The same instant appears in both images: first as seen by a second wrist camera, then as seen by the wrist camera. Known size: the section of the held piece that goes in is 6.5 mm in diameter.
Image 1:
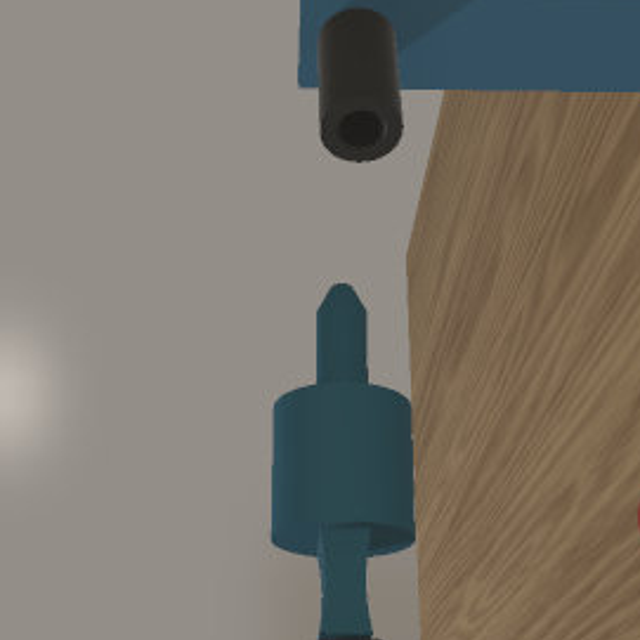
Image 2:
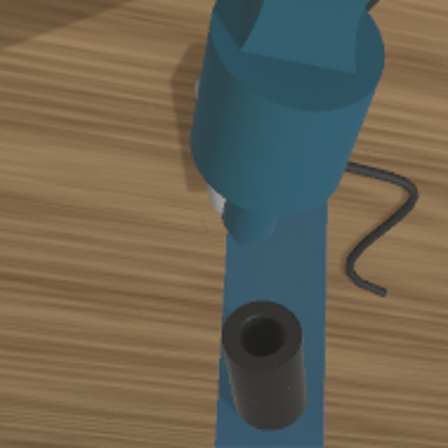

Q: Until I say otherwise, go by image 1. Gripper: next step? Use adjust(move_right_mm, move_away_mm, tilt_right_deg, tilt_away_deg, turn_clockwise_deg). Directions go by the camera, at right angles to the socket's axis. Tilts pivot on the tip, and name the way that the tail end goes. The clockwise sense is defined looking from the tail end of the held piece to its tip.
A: adjust(3.7, 0.2, 2, -14, 0)

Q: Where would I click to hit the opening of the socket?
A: [361, 130]

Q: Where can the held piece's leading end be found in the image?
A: [341, 288]

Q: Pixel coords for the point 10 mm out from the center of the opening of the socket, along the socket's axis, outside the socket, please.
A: [364, 178]

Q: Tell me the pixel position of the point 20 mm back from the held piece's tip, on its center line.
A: [342, 434]

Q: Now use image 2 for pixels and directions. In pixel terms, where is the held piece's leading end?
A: [244, 236]

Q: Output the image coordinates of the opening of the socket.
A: [261, 335]

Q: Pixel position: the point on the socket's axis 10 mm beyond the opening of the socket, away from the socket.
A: [256, 299]

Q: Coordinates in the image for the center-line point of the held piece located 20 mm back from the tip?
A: [273, 130]

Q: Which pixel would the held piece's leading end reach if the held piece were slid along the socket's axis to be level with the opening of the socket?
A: [262, 356]

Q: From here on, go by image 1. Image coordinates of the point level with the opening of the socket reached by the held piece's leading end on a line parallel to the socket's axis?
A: [335, 131]
